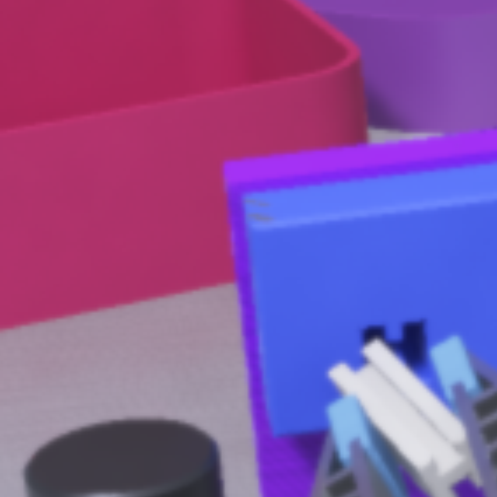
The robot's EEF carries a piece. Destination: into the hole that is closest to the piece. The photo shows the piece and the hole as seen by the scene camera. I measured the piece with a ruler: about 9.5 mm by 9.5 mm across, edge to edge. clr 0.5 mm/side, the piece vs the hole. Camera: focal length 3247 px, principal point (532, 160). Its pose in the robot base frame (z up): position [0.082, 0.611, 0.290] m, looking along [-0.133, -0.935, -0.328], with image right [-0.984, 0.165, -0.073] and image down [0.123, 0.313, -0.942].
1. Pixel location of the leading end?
(364, 377)

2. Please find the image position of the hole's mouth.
(396, 354)

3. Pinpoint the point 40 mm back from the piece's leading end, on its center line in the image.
(449, 465)

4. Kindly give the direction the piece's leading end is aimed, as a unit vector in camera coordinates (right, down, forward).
[-0.37, -0.28, 0.89]

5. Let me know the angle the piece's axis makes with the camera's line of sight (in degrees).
28 deg

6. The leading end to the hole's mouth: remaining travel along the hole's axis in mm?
4.6 mm

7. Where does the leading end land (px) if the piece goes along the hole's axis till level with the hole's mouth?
(361, 366)

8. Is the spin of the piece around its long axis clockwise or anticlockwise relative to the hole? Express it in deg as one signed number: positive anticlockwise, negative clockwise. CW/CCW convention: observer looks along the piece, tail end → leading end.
23

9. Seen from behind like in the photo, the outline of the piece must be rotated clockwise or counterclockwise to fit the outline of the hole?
clockwise

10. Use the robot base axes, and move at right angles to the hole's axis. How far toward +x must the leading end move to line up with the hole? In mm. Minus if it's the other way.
-5.9

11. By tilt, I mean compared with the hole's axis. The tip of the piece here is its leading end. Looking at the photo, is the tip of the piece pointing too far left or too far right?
It's pointing too far left.

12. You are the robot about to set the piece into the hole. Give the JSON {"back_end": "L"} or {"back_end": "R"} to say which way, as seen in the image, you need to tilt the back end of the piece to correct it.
{"back_end": "L"}

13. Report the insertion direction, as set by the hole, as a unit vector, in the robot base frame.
[0.00, -1.00, 0.00]

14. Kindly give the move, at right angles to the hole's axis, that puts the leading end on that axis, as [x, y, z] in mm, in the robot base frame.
[-5.9, 0.0, 1.3]

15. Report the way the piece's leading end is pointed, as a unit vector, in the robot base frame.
[0.21, -0.98, 0.00]

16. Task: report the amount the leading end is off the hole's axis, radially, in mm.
6.1 mm

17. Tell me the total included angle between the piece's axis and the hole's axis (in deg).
12 deg
